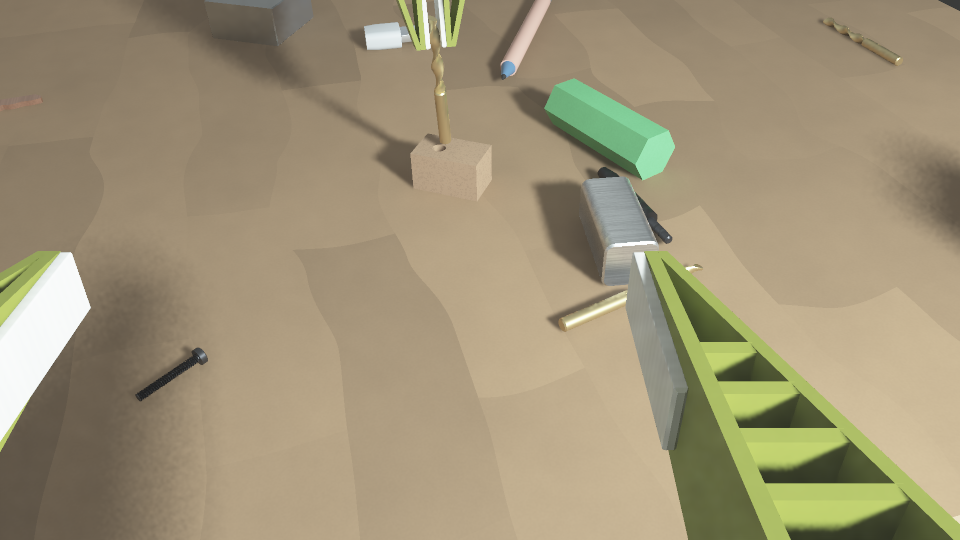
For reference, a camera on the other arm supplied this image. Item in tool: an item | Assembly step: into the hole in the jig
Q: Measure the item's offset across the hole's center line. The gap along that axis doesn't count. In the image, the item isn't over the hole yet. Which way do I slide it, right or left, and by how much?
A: Left, 2.7 mm

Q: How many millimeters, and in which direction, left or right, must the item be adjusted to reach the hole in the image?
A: 2.7 mm, left

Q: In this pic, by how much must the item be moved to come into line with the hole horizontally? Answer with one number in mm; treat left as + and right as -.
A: +2.7 mm

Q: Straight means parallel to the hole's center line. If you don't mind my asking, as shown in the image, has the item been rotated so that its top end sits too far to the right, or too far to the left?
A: Its top end sits 2° too far to the left.

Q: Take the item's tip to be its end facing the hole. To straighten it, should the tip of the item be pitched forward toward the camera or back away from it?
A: The tip should be pitched forward toward the camera.
